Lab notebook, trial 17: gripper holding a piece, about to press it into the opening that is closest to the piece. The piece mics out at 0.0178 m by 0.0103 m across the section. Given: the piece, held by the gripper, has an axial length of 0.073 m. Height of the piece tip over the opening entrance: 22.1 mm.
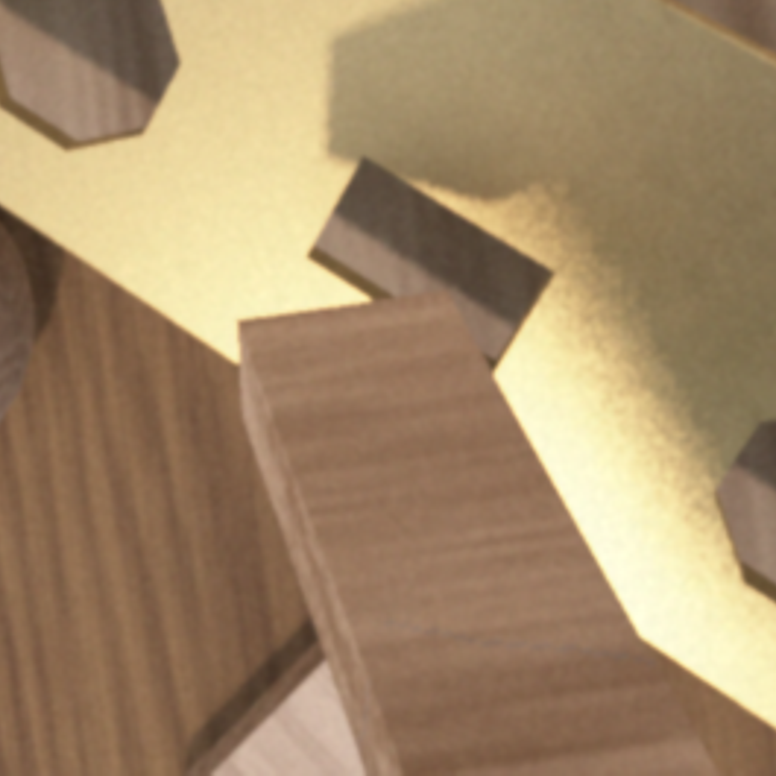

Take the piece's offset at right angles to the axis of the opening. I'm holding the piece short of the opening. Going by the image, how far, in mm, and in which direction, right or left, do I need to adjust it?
4 mm, right
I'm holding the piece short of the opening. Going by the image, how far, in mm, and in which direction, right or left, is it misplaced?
4 mm, left
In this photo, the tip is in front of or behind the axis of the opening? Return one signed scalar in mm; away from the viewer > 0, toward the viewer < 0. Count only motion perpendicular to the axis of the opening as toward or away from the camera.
2
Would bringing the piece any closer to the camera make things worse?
No
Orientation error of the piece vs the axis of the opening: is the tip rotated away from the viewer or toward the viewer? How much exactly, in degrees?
toward, 9.2 deg
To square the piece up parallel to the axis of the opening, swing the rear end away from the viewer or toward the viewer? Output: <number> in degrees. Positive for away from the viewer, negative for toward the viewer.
-9.2
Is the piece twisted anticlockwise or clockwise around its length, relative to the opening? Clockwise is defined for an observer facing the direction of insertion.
anticlockwise
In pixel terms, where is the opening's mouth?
(426, 264)
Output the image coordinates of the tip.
(343, 354)
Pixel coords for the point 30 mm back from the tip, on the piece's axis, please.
(481, 662)
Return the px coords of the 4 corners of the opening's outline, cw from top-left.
(363, 155), (556, 272), (492, 376), (305, 257)
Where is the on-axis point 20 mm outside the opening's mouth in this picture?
(399, 344)
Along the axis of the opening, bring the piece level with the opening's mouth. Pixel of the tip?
(380, 266)
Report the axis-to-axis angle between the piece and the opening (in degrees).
32.0 deg
